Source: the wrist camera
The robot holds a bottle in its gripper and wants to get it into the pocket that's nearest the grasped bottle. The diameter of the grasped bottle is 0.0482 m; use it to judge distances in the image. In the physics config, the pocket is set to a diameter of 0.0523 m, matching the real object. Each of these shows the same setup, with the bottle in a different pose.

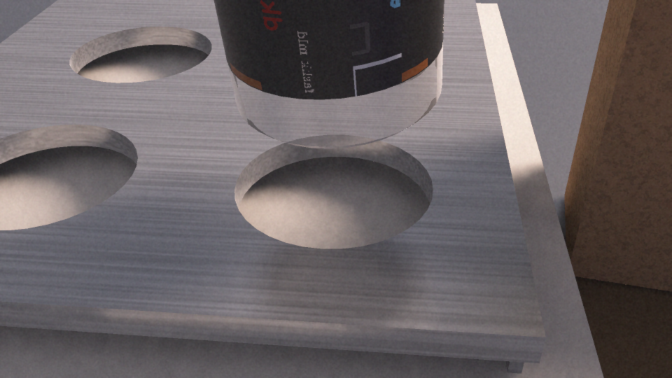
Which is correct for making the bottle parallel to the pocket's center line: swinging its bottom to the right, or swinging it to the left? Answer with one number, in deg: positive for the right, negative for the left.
-4

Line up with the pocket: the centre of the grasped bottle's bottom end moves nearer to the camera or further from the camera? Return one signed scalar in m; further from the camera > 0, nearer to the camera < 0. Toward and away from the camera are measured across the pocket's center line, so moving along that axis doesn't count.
+0.0027

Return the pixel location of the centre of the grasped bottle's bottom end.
(338, 92)

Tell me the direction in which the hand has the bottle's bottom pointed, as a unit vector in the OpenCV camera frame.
[0.08, 0.76, 0.64]

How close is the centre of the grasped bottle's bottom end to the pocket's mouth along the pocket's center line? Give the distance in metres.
0.0283 m

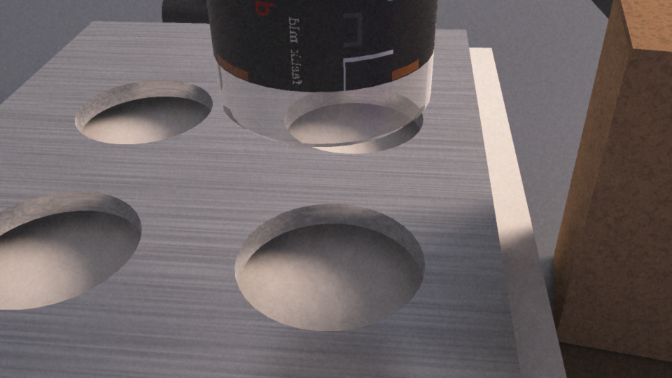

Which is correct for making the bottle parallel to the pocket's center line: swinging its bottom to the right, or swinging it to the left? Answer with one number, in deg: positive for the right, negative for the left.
0

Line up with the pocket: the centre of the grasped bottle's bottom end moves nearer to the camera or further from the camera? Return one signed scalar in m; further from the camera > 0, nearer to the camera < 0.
0.0000

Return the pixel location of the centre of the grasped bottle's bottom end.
(325, 97)

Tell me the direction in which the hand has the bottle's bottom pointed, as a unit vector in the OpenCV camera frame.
[0.02, 0.82, 0.58]

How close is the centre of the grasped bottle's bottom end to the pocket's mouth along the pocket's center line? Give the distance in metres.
0.0500 m

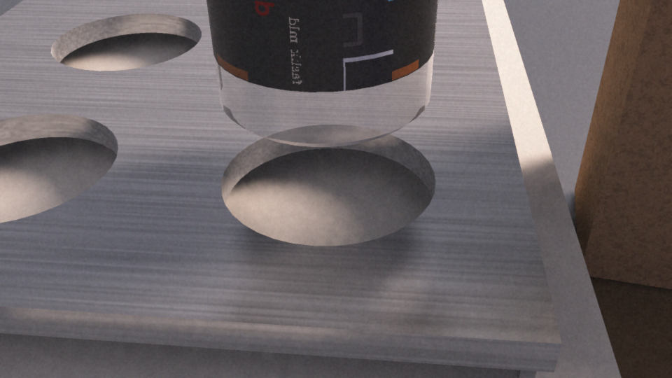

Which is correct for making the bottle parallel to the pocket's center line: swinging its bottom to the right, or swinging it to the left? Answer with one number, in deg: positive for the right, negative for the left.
0

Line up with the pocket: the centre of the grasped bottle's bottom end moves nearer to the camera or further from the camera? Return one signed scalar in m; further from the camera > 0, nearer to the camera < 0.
-0.0035

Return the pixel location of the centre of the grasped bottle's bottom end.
(325, 97)

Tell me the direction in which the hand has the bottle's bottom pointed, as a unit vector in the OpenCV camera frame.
[0.02, 0.82, 0.58]

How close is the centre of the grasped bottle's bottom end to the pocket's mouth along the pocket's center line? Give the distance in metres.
0.0200 m

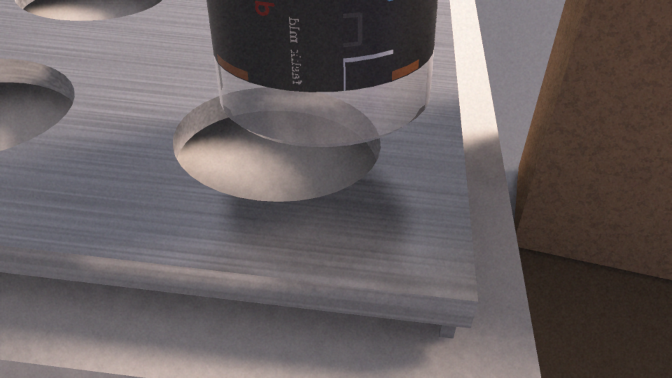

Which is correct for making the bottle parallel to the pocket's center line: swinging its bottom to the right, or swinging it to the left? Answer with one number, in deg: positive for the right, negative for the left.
-4

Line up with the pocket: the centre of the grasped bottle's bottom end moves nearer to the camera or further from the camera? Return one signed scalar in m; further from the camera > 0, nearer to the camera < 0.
+0.0068

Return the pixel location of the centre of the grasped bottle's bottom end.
(325, 97)

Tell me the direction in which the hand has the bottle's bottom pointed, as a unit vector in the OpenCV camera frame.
[0.02, 0.82, 0.58]

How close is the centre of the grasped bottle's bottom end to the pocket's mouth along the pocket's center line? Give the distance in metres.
0.0159 m

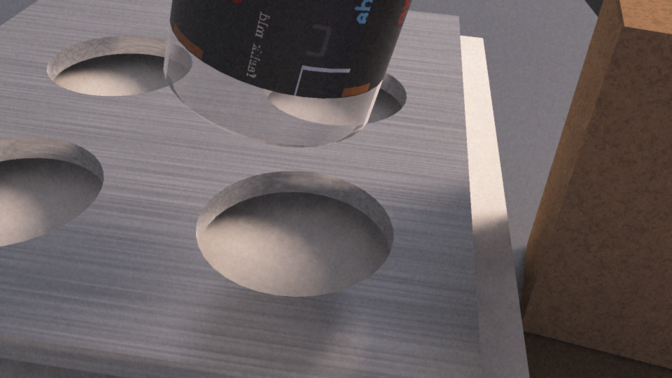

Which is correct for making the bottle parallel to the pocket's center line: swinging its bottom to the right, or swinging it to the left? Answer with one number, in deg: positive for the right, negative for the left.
+12

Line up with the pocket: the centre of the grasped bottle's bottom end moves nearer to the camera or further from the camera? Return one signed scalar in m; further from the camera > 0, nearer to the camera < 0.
-0.0015

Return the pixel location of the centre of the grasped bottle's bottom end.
(268, 90)

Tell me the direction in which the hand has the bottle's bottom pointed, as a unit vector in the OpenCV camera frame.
[-0.27, 0.77, 0.58]

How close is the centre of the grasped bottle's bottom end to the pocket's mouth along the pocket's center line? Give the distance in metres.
0.0391 m

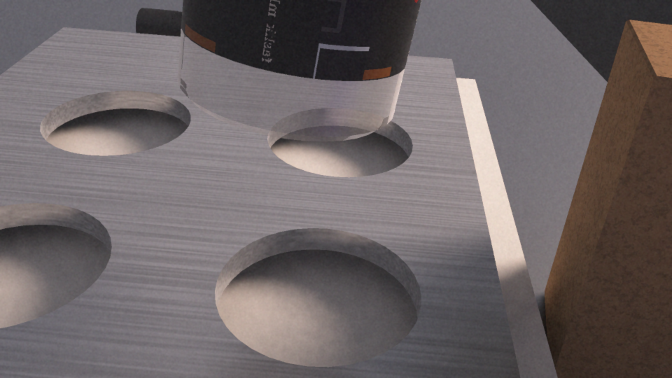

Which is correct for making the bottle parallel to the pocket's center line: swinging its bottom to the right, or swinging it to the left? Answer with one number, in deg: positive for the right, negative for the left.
+7

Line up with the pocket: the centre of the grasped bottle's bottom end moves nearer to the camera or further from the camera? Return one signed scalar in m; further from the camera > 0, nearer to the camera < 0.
-0.0075

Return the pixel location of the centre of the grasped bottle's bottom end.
(286, 99)

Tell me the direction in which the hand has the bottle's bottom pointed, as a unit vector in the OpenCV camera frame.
[-0.18, 0.87, 0.46]

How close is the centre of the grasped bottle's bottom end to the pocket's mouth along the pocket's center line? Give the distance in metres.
0.0488 m

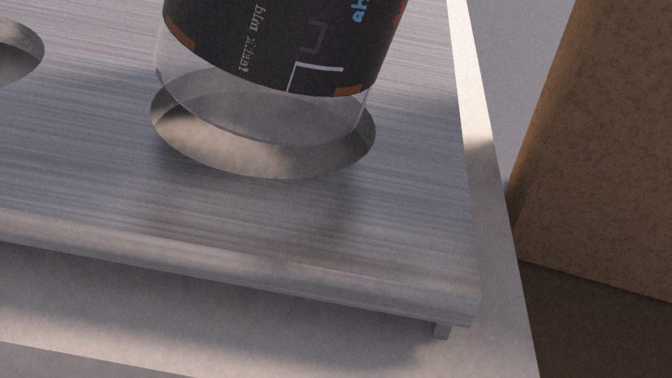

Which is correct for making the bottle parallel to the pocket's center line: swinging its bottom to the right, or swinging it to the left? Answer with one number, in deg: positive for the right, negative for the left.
+10

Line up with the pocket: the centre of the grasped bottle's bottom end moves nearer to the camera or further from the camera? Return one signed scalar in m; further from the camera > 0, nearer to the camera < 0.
-0.0011

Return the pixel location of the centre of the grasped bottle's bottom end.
(258, 90)

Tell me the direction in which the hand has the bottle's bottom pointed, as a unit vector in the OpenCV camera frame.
[-0.32, 0.78, 0.54]

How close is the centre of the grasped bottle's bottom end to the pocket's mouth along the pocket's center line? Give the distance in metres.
0.0055 m

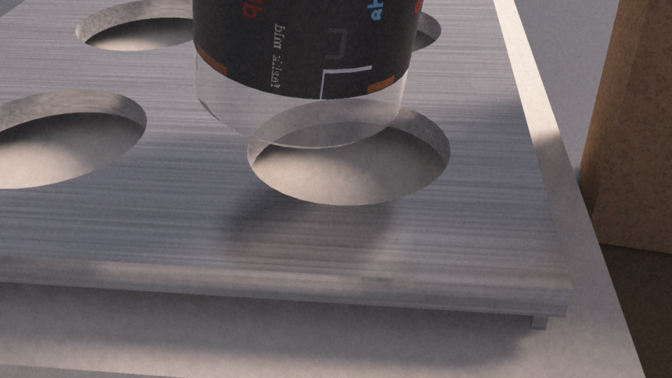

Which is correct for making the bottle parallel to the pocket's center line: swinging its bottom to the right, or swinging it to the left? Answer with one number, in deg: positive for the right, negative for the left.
+8

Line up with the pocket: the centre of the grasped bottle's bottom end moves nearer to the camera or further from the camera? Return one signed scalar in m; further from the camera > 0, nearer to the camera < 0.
+0.0053

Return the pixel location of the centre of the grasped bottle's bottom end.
(298, 93)

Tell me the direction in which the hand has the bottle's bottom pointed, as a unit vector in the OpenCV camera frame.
[-0.12, 0.77, 0.63]

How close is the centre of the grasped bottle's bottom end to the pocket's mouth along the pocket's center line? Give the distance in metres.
0.0180 m
